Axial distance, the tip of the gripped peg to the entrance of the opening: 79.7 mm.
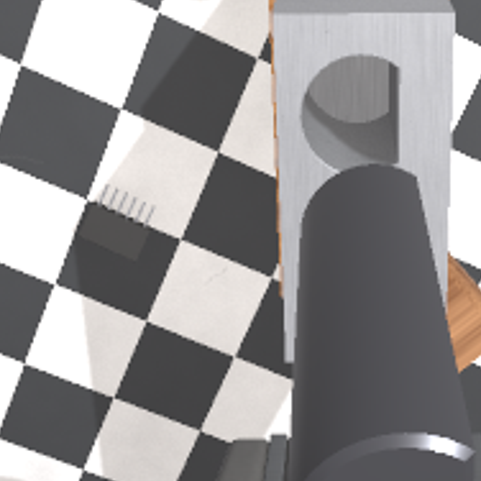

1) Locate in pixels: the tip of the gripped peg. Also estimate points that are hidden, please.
(373, 233)
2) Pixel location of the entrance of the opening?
(361, 117)
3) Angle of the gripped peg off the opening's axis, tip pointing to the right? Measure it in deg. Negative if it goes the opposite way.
0
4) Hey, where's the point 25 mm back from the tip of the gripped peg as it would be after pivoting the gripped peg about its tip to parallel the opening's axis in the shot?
(379, 290)
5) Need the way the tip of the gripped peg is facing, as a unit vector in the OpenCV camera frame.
[-0.04, -0.48, 0.88]
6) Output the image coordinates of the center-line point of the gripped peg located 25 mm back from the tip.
(379, 290)
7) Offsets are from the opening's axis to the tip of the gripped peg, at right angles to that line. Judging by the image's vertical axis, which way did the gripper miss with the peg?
Up
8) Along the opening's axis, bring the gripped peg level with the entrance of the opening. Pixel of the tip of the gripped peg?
(361, 112)
